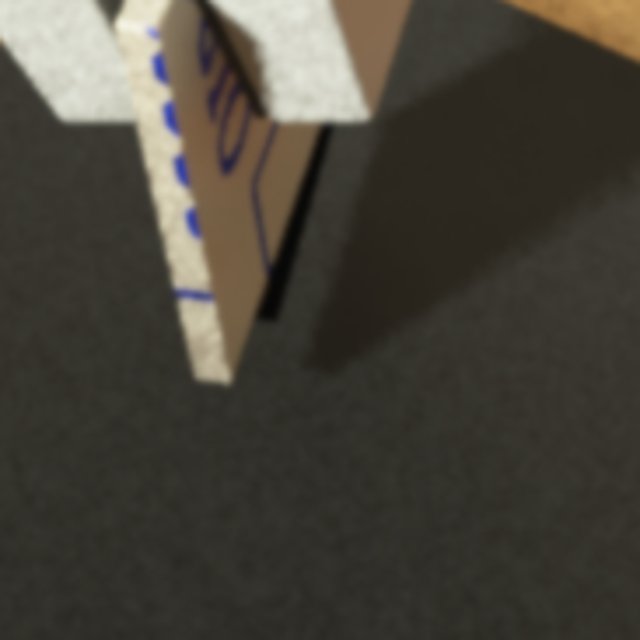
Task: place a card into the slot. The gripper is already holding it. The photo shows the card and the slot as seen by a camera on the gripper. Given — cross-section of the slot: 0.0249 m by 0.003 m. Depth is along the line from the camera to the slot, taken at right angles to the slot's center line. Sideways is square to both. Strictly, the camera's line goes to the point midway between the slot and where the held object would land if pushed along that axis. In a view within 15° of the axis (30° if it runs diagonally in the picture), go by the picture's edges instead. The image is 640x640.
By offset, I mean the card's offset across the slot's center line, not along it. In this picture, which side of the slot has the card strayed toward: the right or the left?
It has strayed toward the left.
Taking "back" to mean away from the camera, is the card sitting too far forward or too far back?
too far forward
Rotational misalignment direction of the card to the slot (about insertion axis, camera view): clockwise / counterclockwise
clockwise
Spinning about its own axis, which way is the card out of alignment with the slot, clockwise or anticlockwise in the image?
It's out clockwise.
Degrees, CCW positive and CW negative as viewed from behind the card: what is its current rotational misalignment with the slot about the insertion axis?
-2°
